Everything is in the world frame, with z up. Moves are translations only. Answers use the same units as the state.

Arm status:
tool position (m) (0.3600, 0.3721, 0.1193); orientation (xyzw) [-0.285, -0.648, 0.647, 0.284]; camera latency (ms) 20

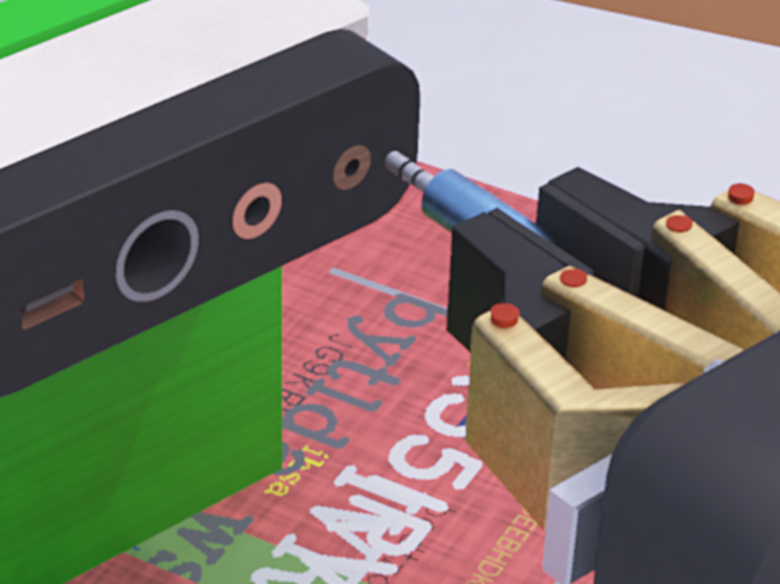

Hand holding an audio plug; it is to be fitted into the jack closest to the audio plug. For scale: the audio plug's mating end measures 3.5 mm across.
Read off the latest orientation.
[-0.285, -0.648, 0.647, 0.284]
